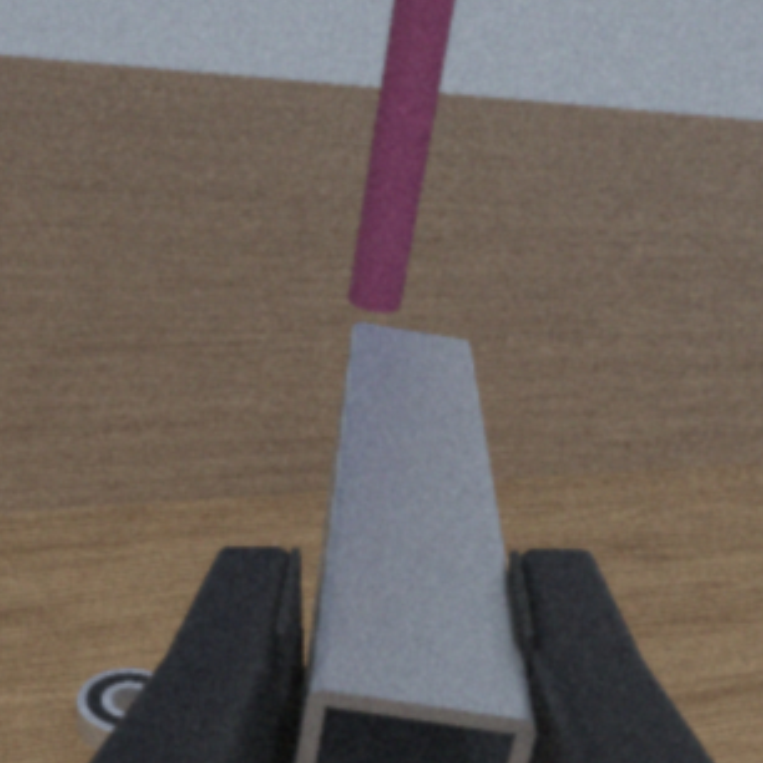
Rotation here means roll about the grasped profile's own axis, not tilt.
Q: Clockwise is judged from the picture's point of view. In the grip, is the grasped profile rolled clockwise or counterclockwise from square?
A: clockwise

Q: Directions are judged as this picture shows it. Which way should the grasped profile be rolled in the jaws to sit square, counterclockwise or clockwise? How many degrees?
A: counterclockwise, 10°

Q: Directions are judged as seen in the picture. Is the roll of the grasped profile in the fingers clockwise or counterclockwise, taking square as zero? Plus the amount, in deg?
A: clockwise, 10°

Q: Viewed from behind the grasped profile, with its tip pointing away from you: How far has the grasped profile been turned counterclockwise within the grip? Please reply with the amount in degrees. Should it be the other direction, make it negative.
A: -10
